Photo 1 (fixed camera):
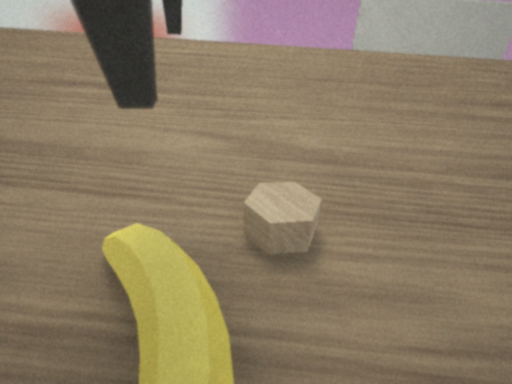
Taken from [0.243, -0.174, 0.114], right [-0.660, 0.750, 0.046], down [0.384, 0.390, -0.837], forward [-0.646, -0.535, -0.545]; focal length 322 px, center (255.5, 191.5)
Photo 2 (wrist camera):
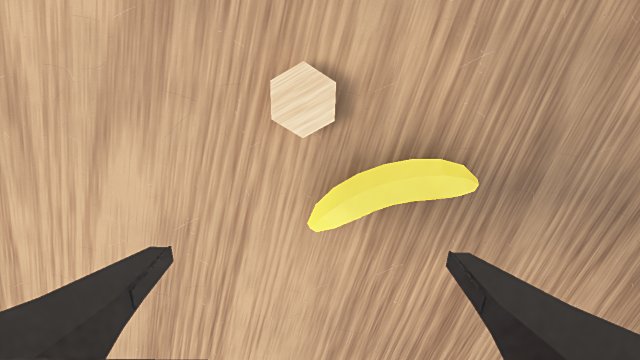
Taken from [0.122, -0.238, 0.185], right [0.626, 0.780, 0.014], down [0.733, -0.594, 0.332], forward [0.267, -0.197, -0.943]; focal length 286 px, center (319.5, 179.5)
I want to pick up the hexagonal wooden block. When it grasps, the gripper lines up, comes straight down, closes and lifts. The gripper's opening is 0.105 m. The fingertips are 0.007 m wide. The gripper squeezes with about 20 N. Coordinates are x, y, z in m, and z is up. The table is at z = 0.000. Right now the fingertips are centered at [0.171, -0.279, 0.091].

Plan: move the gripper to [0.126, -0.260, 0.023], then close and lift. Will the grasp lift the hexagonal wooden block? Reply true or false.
false

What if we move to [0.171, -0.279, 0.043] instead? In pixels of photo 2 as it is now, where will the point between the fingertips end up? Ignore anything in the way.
[312, 204]

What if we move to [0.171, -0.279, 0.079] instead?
[311, 239]

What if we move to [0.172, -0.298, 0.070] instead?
[282, 255]
